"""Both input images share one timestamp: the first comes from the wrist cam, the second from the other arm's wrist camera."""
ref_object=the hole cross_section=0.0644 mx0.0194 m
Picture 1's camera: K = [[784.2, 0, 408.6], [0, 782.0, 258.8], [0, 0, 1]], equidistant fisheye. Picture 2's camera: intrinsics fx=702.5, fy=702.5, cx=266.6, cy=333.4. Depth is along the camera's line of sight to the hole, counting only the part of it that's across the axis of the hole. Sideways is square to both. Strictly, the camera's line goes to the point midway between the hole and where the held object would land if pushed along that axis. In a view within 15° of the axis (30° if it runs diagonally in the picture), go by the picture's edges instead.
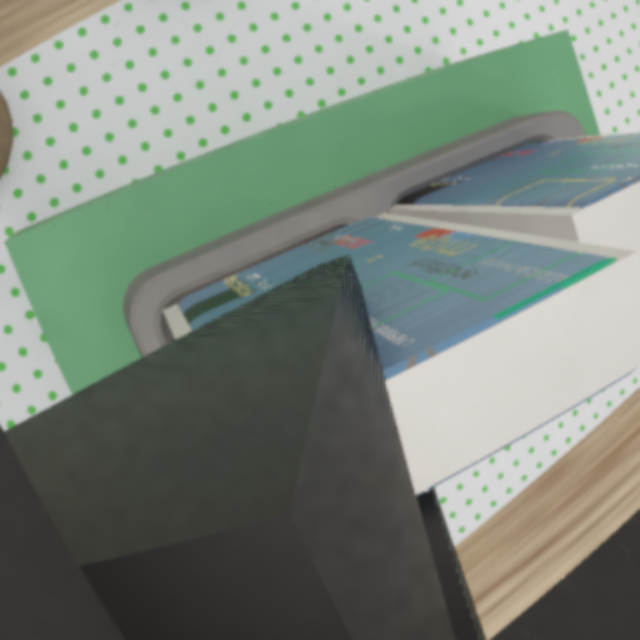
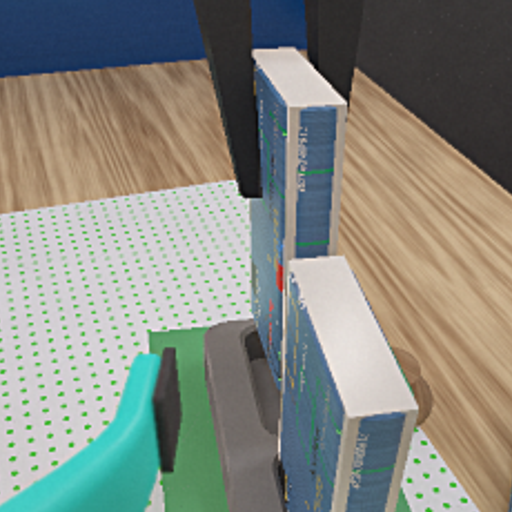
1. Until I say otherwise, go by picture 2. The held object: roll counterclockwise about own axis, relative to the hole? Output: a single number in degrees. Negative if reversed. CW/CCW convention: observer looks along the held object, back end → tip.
1
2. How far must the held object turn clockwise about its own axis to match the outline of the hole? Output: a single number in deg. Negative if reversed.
1
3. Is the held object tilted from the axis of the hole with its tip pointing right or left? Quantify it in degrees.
right, 1 degree
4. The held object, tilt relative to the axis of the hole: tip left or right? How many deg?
right, 1 degree
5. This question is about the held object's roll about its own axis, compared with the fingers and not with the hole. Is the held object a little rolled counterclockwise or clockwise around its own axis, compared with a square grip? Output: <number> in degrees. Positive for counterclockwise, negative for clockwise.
1
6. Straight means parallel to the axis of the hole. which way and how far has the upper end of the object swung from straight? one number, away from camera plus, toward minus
+4°
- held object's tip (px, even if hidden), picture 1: x=289, y=288
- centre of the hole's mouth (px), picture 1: x=272, y=292
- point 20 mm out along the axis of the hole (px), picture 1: x=295, y=301
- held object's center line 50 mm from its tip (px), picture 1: x=349, y=324
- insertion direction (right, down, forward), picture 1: [-0.44, -0.07, 0.90]
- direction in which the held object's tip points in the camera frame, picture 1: [-0.37, -0.11, 0.92]
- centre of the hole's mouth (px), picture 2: x=277, y=375
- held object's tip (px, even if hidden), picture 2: x=285, y=345
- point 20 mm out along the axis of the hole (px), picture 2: x=279, y=338
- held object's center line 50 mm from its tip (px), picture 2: x=288, y=232
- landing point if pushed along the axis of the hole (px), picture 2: x=284, y=375
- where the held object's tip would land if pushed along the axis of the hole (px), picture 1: x=272, y=282
